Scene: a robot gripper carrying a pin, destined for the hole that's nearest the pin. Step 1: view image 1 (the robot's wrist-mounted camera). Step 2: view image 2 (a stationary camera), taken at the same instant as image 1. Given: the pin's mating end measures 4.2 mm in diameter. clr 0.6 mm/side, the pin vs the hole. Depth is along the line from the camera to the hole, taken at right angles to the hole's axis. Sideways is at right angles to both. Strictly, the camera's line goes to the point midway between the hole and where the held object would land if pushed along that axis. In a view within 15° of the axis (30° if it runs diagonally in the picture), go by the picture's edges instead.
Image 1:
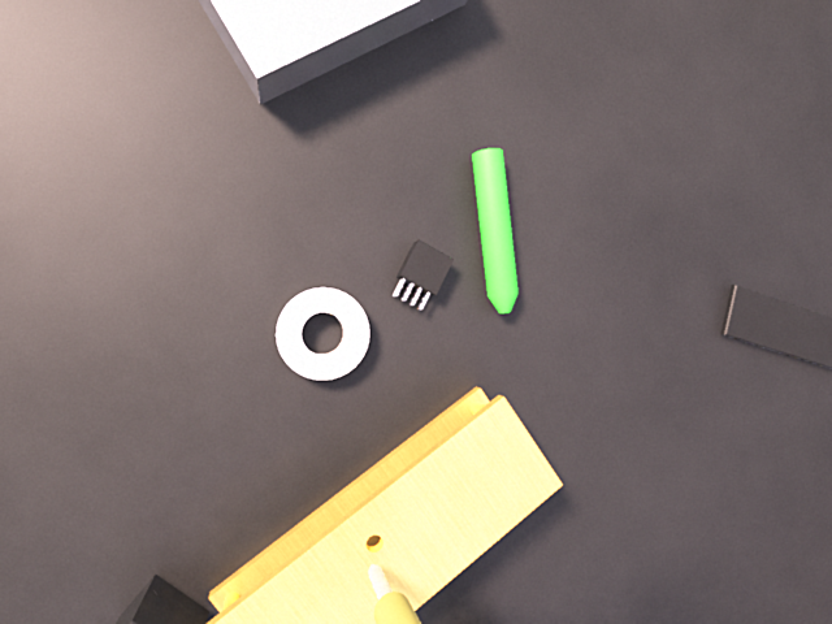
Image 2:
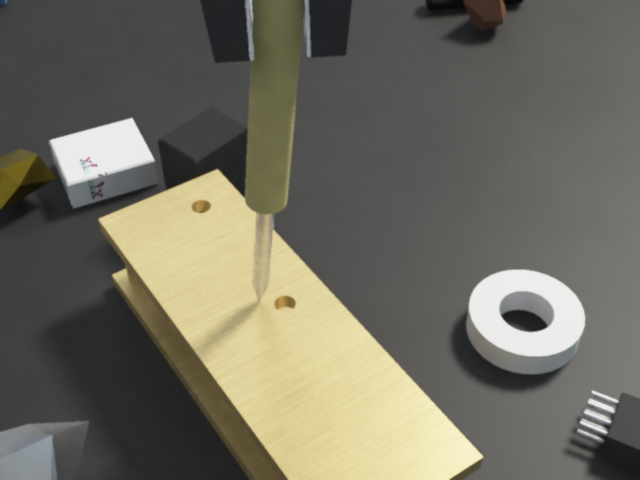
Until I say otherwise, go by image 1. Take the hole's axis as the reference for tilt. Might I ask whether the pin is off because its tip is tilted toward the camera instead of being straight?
No
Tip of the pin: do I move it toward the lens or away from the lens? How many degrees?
Toward the lens, 5°
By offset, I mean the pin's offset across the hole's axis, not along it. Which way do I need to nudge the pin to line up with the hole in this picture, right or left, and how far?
Right, 3.1 mm
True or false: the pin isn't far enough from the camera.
False
